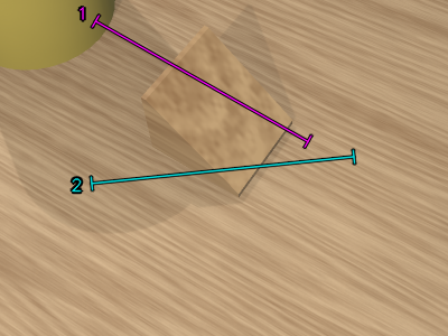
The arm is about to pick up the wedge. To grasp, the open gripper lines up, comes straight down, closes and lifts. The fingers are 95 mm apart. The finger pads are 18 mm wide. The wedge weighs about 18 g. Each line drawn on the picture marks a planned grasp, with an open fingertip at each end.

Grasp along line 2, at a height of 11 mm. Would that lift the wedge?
No.
